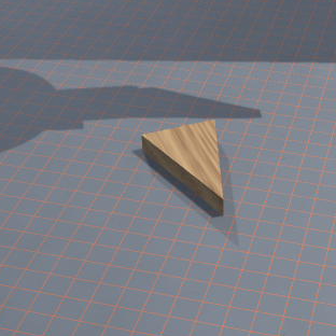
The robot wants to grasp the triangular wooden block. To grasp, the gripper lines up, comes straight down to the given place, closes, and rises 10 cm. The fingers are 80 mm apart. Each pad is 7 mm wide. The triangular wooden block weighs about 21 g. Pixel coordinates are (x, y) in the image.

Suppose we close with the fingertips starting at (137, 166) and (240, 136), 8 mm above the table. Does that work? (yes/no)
yes
